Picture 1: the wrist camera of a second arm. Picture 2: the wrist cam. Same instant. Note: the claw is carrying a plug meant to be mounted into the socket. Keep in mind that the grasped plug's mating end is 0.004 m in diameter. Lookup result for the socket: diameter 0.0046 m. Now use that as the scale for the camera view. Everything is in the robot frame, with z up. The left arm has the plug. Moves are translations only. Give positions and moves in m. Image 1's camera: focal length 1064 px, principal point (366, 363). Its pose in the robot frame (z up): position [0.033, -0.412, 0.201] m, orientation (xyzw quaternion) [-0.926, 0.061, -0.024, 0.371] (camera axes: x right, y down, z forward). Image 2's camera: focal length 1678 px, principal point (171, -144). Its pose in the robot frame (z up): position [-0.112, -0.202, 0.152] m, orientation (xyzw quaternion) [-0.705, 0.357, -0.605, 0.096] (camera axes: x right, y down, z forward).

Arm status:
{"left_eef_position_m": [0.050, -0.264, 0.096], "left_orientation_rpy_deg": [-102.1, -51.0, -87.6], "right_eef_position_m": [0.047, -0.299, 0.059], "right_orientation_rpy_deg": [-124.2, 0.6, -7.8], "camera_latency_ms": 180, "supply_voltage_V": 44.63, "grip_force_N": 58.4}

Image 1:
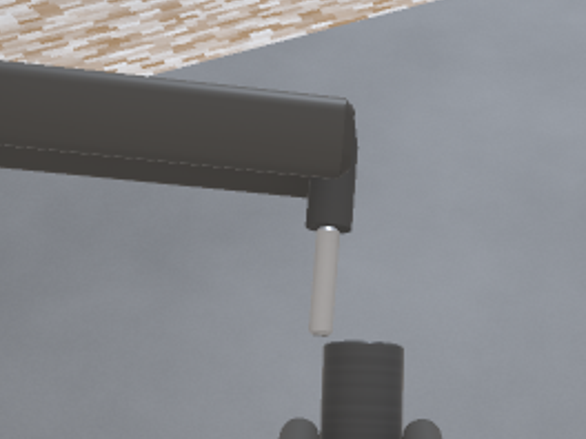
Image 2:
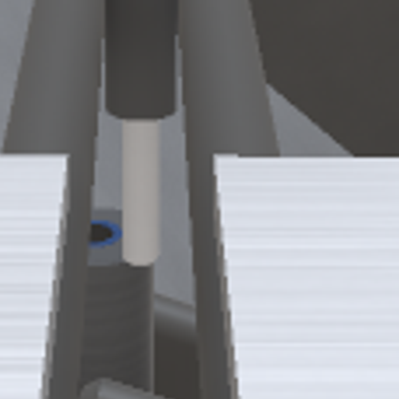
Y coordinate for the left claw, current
-0.264

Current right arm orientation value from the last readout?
[-124.2, 0.6, -7.8]
